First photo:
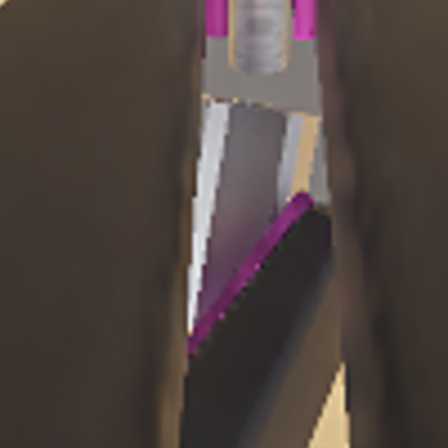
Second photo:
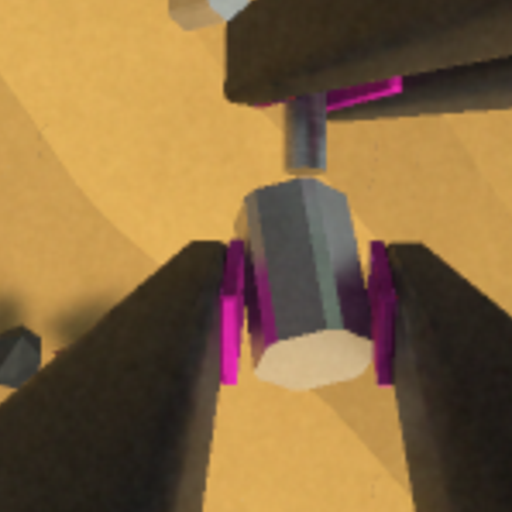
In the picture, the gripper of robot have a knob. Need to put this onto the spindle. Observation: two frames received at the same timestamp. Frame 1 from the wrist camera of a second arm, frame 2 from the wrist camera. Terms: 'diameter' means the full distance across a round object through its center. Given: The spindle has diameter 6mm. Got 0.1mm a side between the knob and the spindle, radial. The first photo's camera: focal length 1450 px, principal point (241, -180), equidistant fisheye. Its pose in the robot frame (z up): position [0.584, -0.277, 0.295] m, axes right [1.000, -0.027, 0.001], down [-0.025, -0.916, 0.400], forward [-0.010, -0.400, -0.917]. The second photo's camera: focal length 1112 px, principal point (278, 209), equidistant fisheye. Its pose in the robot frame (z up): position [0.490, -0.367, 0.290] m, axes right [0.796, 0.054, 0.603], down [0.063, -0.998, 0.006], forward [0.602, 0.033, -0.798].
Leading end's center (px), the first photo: (245, 102)
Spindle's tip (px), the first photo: (258, 61)
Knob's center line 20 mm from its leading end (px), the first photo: (212, 290)
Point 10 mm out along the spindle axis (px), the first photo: (256, 147)
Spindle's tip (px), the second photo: (304, 171)
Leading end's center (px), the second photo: (290, 211)
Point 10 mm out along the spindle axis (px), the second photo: (304, 244)
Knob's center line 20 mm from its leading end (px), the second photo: (313, 340)
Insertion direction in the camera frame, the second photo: [0.01, -0.99, 0.16]
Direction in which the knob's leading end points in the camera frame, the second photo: [-0.13, -0.81, 0.57]
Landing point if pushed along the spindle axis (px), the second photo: (291, 172)
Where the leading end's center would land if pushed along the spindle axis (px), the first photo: (245, 55)

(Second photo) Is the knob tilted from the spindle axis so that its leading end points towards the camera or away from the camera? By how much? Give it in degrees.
Away, 26°

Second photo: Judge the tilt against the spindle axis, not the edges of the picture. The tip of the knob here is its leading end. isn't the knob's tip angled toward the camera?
no

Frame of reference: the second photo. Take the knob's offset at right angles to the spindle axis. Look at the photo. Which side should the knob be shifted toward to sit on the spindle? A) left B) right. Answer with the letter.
B

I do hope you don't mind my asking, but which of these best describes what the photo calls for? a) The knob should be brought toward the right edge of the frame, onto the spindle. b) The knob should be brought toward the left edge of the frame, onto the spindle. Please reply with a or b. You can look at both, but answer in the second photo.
a

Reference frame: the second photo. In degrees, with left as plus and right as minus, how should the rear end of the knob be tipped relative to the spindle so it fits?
+8°

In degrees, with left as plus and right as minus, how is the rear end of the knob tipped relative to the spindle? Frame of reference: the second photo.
-8°
